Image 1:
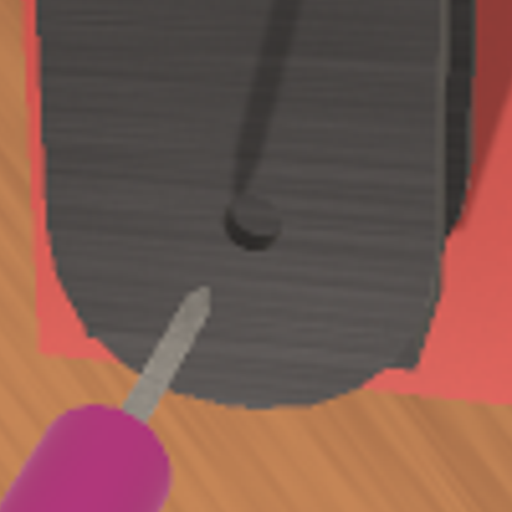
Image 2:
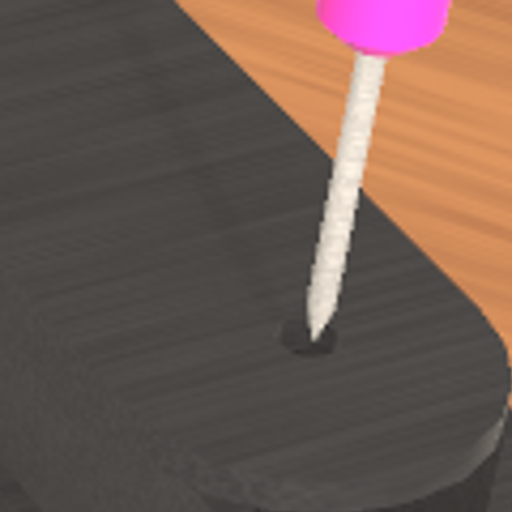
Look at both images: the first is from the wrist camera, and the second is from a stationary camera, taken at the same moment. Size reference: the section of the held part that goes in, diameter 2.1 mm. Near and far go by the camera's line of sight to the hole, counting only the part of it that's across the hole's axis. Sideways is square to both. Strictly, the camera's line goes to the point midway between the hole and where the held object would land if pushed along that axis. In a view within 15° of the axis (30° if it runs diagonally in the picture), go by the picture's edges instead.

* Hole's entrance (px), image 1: [252, 223]
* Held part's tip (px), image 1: [206, 288]
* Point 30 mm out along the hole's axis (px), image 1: [159, 387]
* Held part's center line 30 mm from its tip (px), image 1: [105, 465]
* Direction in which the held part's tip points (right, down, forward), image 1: [0.36, -0.31, 0.88]
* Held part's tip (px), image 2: [314, 338]
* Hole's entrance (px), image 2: [308, 337]
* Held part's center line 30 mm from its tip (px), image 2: [379, 15]
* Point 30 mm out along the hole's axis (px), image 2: [372, 19]
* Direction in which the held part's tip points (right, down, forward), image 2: [-0.03, 0.77, 0.64]
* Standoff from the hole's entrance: 3.9 mm
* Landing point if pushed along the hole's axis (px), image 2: [306, 378]
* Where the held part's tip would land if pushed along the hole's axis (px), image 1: [218, 269]

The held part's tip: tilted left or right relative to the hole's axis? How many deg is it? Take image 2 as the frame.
0 degrees

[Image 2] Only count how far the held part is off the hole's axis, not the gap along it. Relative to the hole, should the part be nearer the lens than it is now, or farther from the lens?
Farther

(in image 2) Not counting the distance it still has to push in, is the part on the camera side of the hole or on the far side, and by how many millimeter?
On the camera side, 5.3 mm.

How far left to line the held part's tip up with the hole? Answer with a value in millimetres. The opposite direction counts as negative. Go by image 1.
-0.6

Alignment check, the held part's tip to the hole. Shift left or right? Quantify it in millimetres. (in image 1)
Right, 0.6 mm
